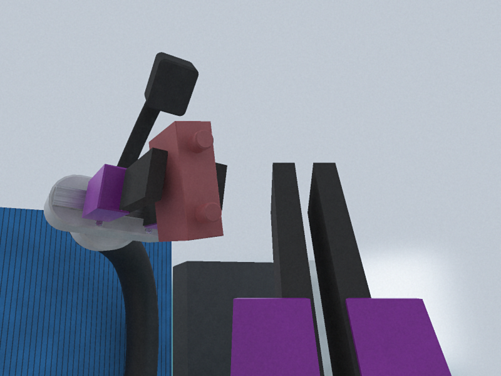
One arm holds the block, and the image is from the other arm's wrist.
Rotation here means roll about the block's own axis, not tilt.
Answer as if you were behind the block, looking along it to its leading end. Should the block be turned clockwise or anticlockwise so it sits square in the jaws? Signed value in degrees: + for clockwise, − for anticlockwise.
-15
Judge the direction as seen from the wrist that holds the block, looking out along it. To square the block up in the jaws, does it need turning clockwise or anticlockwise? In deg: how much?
anticlockwise, 15 degrees
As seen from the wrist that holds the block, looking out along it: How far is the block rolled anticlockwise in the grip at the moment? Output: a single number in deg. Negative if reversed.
-15
